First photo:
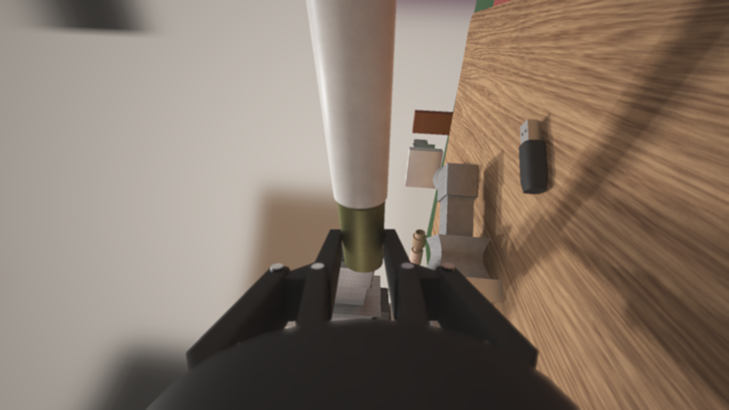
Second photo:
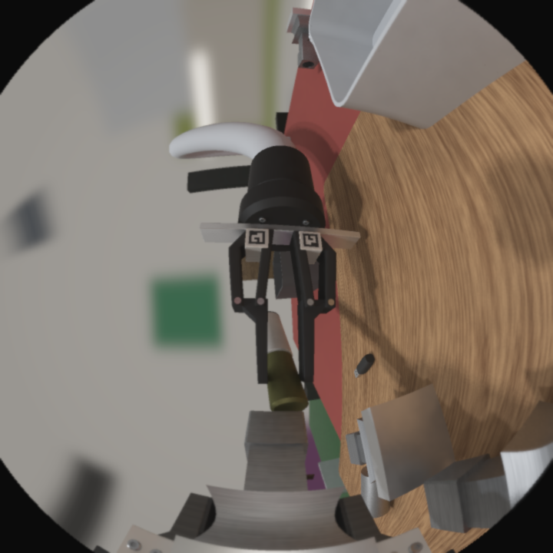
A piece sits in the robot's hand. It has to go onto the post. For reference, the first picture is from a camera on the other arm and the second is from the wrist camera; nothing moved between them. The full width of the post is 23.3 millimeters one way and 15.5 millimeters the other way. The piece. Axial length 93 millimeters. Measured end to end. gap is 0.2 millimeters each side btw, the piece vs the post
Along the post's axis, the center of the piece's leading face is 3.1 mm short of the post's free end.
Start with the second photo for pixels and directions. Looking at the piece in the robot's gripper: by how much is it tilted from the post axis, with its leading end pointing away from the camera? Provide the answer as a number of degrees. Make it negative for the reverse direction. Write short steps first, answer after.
If it were straight, the piece would be seen about 52° from end-on
It's seen about 50° from end-on
Its tail end leans 52 - 50 = 2° towards the camera, so its leading end points away from the camera
Final answer: 2
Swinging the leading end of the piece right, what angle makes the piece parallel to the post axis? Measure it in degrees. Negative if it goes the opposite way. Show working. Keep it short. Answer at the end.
Leading end at (276, 423)
50 mm back along its center line: (275, 498)
If it were straight, that would be at (289, 498)
The difference has a component of 13.4 px left
At about 2.31 px/mm, that's 13.4 / 2.31 = 5.8 mm
Its tail end leans asin(5.8 / 50) = 7° that way, so its leading end points right
Final answer: -7
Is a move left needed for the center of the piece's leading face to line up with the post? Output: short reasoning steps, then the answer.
Leading end at (276, 423), post at (290, 408)
Gap along the axis ≈ 3.1 mm
Pushed straight on, it lands at (275, 419)
Its miss has a component of 16.3 px left
Scale that way ≈ 1.69 px/mm
Offset = 16.3 / 1.69 = 9.6 mm
Final answer: no
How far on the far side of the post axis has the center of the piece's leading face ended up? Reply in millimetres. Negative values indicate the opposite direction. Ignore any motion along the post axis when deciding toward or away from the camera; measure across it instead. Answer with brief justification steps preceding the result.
The second photo: leading end at (276, 423), post at (290, 408)
The first photo: leading end at (351, 252), post at (363, 263)
Let g be the gap along the axis, d the offset away from the second photo's camera, and s the offset to the right in the second photo
s ≈ -9.7 mm
In the second photo it looks 7.6 mm out along the axis: 0.75 g + 0.67 d + 0.03 s = 7.6
In the first photo it looks -7.2 mm out along the axis: 0.53 g - 0.83 d + 0.19 s = -7.2
Solving: g = 3.0 mm, d = 8.4 mm
Final answer: 8.4
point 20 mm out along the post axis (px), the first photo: (364, 279)
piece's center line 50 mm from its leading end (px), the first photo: (347, 290)
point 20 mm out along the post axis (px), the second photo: (296, 434)
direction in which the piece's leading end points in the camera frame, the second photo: [0.01, -0.15, 0.99]
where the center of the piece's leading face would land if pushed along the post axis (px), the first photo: (351, 249)
